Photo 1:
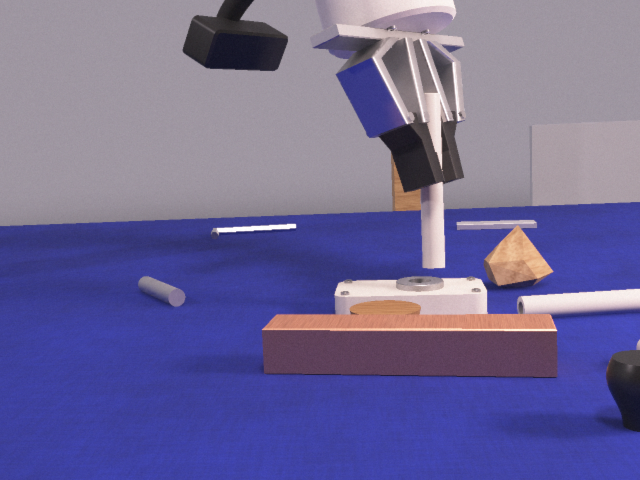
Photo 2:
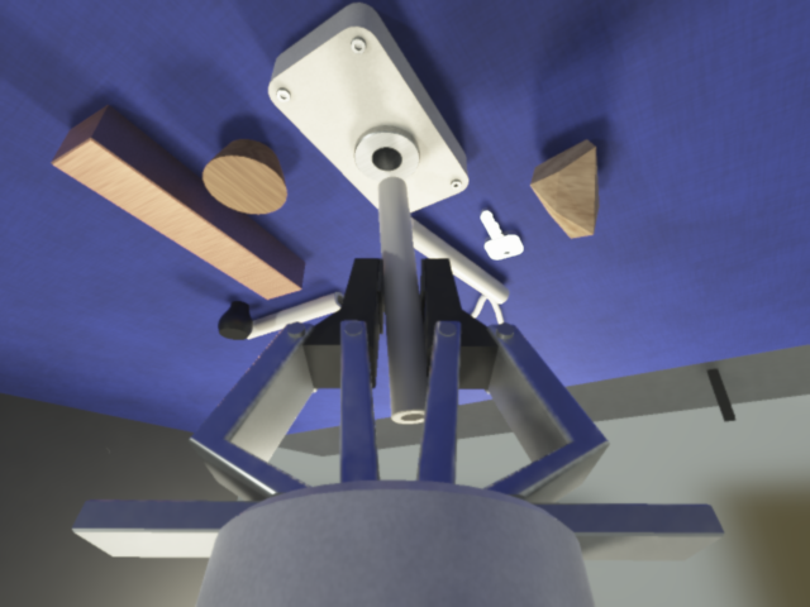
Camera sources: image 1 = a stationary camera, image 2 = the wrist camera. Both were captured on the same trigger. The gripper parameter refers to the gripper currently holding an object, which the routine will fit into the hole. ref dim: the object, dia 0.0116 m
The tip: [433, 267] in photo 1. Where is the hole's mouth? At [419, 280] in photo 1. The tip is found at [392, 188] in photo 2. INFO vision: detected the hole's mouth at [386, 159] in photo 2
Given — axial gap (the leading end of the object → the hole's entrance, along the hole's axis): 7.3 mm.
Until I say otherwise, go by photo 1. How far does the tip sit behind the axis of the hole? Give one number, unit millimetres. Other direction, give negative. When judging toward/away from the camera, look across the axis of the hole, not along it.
-2.1

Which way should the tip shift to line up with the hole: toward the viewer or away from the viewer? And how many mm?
2.1 mm away

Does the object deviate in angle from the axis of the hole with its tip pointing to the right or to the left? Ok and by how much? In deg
0.3° right

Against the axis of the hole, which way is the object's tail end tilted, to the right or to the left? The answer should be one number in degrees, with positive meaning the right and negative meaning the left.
-0.3

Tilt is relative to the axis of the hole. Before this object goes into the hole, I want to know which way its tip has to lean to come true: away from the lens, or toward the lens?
Away from the lens

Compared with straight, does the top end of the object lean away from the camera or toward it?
away

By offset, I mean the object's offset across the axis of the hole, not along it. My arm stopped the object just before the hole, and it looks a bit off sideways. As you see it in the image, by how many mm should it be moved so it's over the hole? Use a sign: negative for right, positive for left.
+7.6 mm

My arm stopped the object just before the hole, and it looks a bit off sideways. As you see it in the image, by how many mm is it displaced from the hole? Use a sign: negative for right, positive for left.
-7.6 mm
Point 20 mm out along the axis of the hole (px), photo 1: [418, 243]
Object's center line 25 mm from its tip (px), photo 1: [432, 219]
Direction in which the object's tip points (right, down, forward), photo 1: [0.04, 1.00, 0.03]
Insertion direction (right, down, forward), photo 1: [0.04, 0.99, 0.13]
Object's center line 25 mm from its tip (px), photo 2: [396, 237]
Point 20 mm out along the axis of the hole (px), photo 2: [385, 199]
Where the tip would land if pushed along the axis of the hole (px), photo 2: [392, 174]
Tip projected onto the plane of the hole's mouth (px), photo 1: [434, 281]
